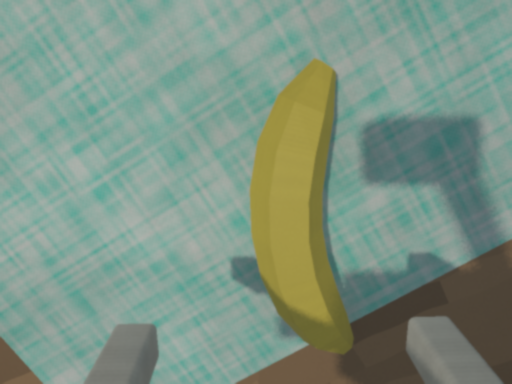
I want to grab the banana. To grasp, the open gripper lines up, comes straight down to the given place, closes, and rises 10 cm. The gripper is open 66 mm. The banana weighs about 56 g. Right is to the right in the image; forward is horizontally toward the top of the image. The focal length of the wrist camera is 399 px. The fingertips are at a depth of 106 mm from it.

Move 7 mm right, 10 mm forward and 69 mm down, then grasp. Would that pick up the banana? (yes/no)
yes

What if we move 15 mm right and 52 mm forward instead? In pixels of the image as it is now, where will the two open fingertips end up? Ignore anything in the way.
[210, 147] and [494, 141]
